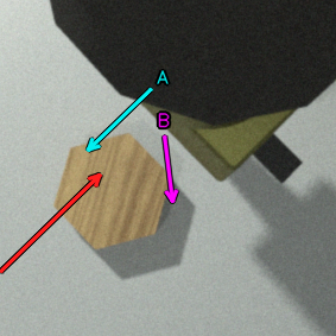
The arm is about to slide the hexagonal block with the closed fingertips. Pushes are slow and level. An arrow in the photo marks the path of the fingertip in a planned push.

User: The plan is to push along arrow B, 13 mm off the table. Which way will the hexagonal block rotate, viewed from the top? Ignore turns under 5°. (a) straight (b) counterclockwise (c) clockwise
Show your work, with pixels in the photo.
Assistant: The push goes from (164, 136) to (172, 201).
In the photo, it goes mostly down.
The center of mass is at (114, 191).
The push's line passes right of the center of mass.
Pushing down, right of the center of mass, turns it clockwise.
Answer: c
